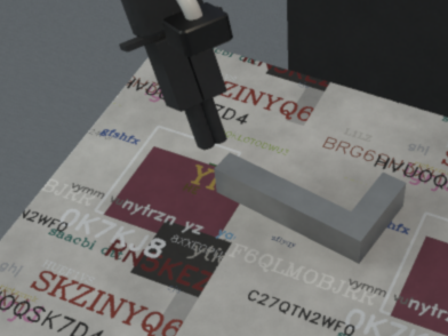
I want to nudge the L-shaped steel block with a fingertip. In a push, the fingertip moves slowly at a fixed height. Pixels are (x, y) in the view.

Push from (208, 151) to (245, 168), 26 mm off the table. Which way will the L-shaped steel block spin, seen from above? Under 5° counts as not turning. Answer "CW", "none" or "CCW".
none
